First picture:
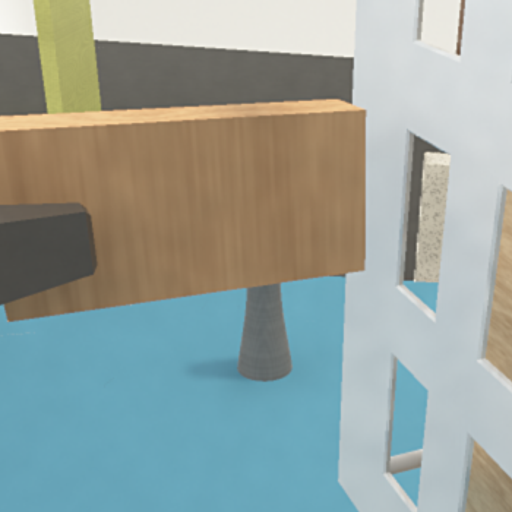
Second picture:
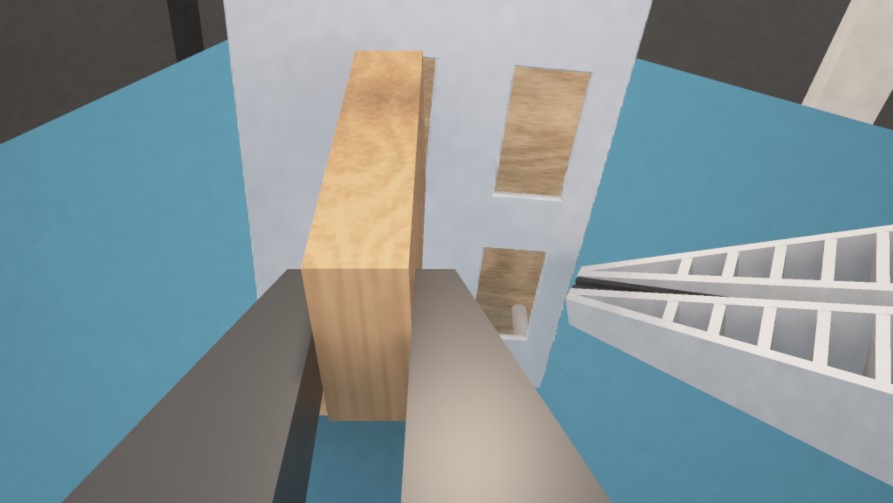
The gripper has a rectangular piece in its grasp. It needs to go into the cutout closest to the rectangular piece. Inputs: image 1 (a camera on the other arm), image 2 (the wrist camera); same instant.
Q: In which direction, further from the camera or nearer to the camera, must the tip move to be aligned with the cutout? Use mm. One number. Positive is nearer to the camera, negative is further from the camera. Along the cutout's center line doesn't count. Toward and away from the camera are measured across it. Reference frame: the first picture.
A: -4
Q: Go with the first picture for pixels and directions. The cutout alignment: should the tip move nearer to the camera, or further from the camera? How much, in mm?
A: Further, 4 mm
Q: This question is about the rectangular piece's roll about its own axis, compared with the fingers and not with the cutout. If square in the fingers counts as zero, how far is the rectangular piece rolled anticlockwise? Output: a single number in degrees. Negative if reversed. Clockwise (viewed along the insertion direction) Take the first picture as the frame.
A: 0.0
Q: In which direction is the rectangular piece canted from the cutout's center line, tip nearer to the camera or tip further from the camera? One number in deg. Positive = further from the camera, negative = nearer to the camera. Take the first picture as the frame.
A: 0.0
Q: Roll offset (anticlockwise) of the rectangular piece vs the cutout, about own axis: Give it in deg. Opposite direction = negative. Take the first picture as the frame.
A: 5.5
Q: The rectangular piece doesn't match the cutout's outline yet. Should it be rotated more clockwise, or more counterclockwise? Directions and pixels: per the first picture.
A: It should be rotated more clockwise.
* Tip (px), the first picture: (351, 185)
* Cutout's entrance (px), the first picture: (420, 226)
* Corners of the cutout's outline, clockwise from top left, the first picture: (407, 132), (449, 156), (433, 319), (396, 285)
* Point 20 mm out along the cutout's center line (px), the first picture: (329, 238)
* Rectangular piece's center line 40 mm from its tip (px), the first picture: (133, 206)
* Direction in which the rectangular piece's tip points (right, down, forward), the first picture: [0.89, -0.17, 0.42]
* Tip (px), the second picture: (393, 120)
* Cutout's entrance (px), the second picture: (393, 125)
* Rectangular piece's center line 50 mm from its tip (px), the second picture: (372, 289)
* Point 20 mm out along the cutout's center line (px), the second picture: (387, 173)
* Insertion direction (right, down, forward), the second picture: [0.00, -0.64, 0.77]
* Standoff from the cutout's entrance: 16 mm
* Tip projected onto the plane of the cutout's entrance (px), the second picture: (397, 85)
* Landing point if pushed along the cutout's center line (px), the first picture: (426, 178)
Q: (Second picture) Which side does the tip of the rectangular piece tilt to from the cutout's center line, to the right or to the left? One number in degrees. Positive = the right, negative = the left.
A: 0.0
